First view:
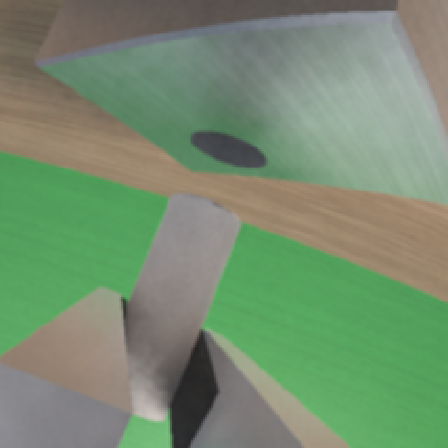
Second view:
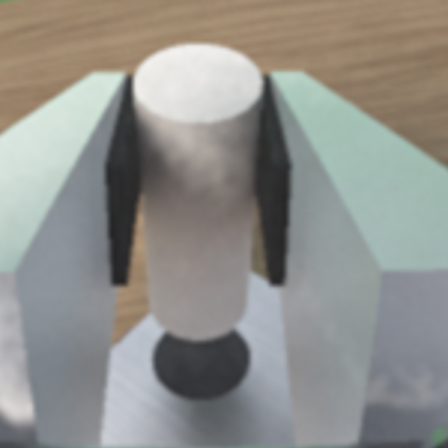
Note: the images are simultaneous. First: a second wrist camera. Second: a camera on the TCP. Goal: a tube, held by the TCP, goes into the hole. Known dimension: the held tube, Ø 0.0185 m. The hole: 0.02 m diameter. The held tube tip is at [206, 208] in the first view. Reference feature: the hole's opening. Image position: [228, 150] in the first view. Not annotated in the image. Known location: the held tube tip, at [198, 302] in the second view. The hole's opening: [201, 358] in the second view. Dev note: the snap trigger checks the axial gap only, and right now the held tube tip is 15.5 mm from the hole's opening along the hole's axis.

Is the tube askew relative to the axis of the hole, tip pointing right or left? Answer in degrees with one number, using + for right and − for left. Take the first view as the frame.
2.4

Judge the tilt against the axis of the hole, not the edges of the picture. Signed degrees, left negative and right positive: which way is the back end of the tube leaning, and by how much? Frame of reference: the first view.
-2.4°

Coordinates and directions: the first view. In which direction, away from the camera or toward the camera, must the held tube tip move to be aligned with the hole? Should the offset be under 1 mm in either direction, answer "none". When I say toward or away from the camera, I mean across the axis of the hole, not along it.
toward

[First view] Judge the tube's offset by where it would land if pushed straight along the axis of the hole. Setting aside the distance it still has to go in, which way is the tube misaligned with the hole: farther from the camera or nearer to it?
Farther

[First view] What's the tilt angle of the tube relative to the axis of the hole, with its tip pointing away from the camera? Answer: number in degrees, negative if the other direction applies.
0.3

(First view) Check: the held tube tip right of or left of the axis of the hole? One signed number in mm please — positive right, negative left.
-0.4
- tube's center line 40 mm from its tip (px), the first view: [146, 360]
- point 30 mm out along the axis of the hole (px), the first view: [190, 262]
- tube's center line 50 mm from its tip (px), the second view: [197, 92]
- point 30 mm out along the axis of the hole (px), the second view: [194, 262]
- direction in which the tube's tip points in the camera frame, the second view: [0.02, 0.74, 0.67]
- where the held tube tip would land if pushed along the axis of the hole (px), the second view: [201, 349]
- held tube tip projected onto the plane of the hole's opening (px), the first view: [225, 152]

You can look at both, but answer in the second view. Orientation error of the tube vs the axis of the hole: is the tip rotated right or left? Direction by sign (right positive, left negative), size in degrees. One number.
-2.4

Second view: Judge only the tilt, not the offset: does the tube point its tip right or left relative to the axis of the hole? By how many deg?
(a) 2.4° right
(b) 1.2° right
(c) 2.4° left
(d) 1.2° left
c
